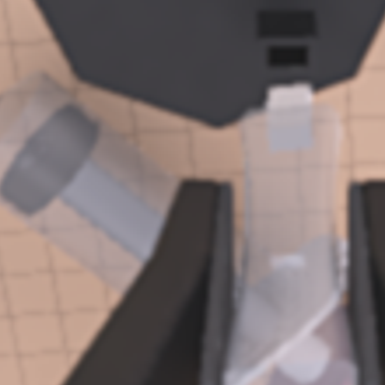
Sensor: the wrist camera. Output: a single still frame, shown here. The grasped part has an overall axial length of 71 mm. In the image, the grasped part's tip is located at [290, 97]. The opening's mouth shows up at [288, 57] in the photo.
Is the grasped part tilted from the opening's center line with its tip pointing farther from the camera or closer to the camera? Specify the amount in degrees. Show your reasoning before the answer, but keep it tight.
If it were straight, the grasped part would be seen about 28° from end-on
It's seen about 26° from end-on
Its rear end leans 28 - 26 = 2° closer to the camera, so its tip points farther from the camera
So: 2° farther
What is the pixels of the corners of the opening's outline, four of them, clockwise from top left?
[267, 46], [308, 46], [308, 67], [267, 68]
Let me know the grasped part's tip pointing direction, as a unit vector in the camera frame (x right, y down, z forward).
[0.00, -0.43, 0.90]
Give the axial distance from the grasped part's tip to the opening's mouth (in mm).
10.5
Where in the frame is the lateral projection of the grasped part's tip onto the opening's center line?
[289, 86]
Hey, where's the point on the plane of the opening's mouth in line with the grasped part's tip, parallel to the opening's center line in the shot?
[288, 67]
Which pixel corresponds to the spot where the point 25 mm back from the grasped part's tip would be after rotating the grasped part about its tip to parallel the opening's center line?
[295, 181]
